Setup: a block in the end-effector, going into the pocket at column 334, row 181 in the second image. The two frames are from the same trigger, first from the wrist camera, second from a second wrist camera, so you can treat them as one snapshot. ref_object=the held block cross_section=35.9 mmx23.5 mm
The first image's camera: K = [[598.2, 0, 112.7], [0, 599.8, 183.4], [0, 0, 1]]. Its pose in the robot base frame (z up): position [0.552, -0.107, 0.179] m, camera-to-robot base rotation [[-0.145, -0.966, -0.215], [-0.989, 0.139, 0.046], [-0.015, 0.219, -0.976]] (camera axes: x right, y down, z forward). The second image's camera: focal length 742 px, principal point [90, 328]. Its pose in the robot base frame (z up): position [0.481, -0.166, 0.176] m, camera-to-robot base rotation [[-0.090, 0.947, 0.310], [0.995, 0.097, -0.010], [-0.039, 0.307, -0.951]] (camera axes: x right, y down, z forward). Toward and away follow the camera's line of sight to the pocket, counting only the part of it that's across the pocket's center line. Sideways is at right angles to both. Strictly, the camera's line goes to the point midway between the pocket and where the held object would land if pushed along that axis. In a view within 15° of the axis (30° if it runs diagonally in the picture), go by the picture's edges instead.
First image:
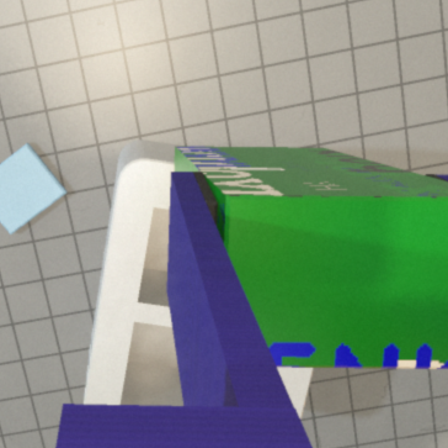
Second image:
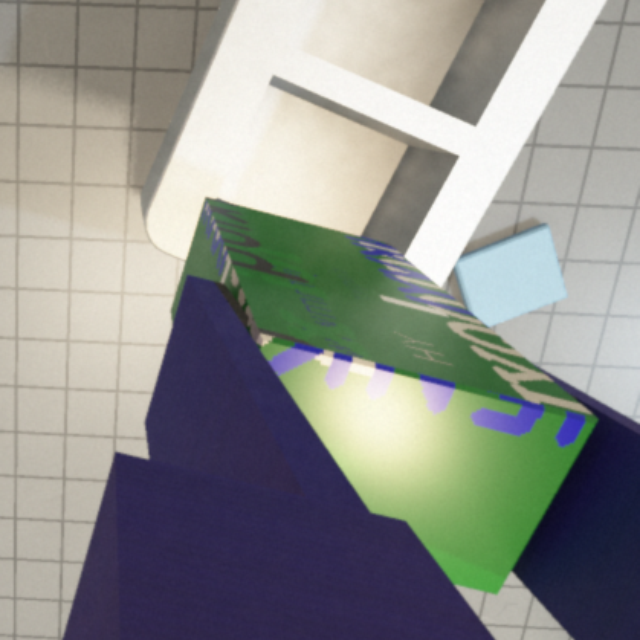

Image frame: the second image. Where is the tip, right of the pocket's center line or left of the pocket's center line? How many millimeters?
10 mm left
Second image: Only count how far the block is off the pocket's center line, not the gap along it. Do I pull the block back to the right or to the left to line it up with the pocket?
right
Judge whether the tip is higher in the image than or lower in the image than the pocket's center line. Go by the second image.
Lower
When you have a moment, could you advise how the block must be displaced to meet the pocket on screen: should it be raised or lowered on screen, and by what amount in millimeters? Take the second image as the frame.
Raised, 18 mm
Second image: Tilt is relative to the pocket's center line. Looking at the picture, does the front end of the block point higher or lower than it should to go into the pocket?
higher
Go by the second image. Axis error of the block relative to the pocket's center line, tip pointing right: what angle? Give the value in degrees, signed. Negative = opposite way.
1
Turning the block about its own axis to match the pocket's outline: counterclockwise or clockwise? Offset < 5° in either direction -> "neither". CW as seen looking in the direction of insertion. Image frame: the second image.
Clockwise
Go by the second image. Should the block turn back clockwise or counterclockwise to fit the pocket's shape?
clockwise
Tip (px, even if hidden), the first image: [246, 194]
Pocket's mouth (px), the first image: [218, 266]
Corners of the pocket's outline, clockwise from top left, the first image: [153, 207], [303, 229], [281, 323], [137, 302]
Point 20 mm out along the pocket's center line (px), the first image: [232, 297]
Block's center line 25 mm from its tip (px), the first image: [272, 215]
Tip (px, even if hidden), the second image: [276, 277]
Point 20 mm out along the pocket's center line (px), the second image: [367, 196]
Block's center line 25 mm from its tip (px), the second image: [302, 323]
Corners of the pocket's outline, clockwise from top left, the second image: [272, 74], [460, 155], [391, 281], [212, 207]
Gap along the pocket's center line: 3 mm
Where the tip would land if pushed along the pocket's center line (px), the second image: [273, 273]
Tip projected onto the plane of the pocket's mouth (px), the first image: [244, 191]
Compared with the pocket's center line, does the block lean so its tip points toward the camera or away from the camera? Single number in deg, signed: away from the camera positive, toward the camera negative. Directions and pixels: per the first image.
3
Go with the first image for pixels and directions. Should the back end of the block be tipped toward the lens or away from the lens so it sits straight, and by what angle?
Away from the lens, 3°
